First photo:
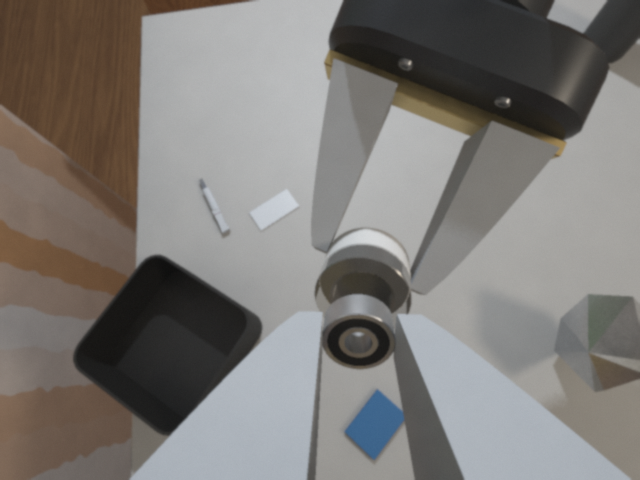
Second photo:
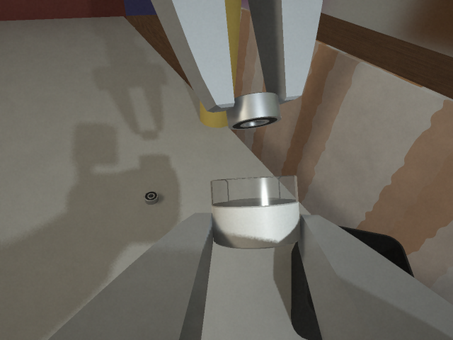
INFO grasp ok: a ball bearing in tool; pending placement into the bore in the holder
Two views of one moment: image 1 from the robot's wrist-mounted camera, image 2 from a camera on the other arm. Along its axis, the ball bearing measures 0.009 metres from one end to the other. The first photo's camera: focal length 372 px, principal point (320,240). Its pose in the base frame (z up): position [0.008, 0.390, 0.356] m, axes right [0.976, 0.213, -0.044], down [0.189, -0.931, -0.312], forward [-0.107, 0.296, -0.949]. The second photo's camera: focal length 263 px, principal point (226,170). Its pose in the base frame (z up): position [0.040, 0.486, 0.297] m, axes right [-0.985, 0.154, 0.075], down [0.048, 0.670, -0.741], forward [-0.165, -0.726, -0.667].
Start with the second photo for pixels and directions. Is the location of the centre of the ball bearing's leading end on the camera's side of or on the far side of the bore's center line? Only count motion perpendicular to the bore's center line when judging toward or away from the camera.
Camera's side
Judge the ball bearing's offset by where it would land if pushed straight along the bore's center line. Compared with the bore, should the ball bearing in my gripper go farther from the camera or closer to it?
It should go farther from the camera.
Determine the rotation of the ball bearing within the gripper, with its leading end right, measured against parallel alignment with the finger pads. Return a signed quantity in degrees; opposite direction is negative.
-3
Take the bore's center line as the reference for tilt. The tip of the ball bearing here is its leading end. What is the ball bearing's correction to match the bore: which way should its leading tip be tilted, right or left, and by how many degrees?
Left, 5 degrees
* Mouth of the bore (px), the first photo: (361,299)
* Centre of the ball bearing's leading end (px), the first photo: (358,322)
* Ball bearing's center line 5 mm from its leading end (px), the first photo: (358,334)
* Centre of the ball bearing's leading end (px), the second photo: (254,123)
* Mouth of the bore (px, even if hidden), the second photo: (252,178)
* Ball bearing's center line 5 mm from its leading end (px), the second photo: (252,110)
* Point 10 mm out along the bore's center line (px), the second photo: (251,153)
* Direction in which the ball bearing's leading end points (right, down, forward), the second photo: [0.15, 0.99, -0.03]
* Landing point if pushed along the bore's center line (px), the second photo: (258,177)
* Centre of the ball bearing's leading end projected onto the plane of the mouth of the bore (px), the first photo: (363,284)
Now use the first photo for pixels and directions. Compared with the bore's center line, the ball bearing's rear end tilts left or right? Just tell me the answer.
Right
